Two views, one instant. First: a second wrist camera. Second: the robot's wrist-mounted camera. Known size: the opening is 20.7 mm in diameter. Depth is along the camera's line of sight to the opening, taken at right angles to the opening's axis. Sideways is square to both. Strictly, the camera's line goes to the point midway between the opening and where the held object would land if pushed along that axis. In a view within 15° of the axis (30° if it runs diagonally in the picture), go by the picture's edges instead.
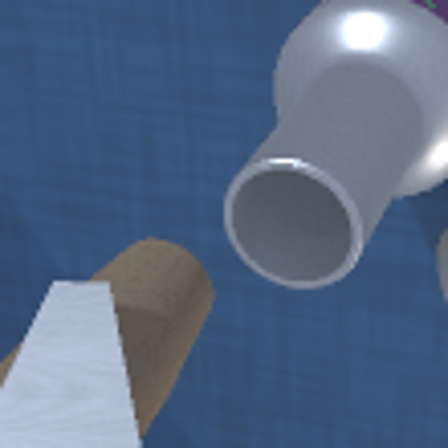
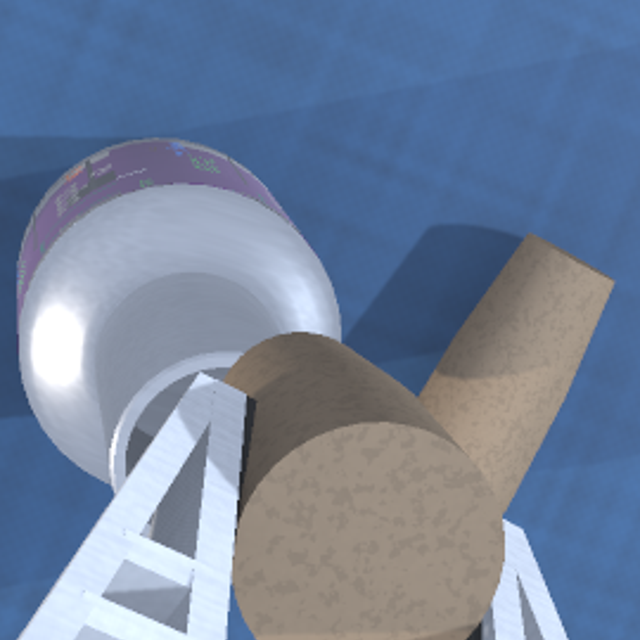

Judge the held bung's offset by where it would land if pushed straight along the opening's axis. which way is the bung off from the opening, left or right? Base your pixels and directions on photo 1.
left

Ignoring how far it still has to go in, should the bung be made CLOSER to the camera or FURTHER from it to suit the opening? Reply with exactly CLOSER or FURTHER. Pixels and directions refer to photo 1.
CLOSER

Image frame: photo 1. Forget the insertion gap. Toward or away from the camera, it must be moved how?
Toward the camera
